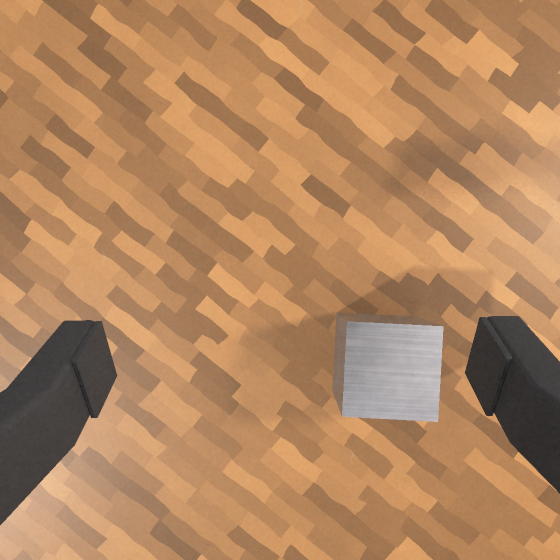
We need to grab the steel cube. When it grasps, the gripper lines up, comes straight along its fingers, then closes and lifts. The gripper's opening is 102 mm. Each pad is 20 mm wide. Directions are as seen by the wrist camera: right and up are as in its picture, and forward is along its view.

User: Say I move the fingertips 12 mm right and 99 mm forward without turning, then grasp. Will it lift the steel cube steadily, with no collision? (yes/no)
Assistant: no

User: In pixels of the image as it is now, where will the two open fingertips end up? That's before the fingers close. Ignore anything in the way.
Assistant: (208, 318) and (409, 316)

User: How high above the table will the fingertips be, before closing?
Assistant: 31 mm

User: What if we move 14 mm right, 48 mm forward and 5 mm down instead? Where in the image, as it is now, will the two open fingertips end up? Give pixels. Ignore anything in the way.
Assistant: (192, 342) and (452, 340)

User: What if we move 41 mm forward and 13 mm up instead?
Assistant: (152, 297) and (423, 294)
